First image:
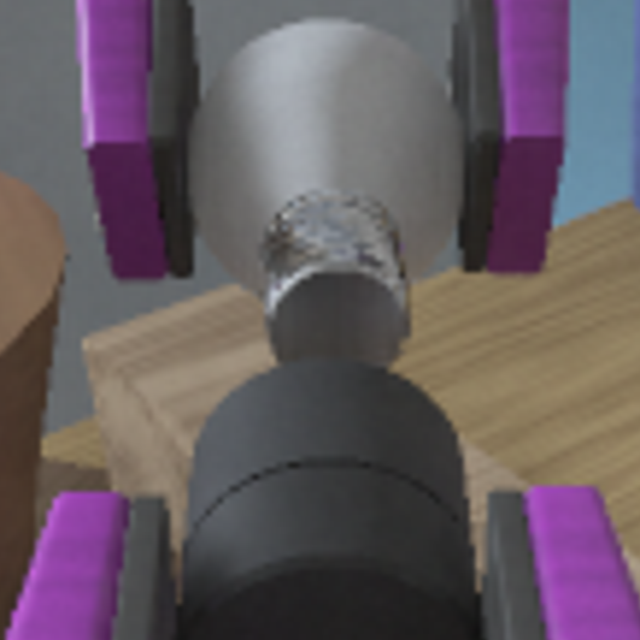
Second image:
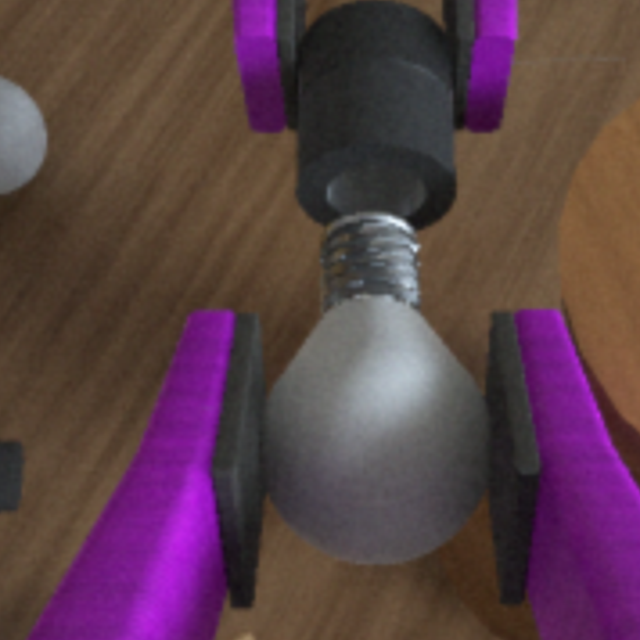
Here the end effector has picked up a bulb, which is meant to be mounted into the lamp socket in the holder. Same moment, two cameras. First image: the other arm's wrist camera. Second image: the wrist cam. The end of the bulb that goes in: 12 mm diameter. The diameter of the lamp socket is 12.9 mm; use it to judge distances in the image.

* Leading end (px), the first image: [338, 329]
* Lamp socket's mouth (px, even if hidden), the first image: [327, 477]
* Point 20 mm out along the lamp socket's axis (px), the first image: [325, 343]
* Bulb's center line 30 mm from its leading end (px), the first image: [325, 155]
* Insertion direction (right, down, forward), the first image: [0.01, 0.64, -0.77]
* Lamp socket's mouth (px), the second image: [376, 194]
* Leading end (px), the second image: [368, 239]
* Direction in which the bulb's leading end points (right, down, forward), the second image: [-0.05, -0.90, 0.44]
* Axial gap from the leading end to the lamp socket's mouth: 11.1 mm
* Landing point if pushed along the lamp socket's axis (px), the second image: [368, 164]
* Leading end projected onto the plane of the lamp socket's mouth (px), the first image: [339, 405]
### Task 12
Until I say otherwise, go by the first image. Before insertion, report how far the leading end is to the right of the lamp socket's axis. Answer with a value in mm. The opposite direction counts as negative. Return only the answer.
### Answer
1.1
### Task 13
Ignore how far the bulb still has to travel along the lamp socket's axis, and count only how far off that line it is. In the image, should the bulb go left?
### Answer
Yes
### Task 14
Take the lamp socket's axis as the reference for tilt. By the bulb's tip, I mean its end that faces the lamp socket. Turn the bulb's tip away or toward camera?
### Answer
toward
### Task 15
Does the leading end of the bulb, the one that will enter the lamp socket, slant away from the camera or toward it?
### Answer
away
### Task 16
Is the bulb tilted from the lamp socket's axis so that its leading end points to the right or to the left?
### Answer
Right
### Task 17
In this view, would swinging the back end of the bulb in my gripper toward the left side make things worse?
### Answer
Yes
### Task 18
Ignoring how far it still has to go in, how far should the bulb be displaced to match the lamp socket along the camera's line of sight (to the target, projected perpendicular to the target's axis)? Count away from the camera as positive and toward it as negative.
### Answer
+6.5 mm
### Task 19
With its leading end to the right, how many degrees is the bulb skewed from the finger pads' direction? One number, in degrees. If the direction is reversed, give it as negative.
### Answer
2
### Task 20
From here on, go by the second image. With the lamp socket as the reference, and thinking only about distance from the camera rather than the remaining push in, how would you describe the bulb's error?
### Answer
Closer to the camera than the target
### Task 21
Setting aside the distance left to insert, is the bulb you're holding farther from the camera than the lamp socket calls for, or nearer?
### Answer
Nearer
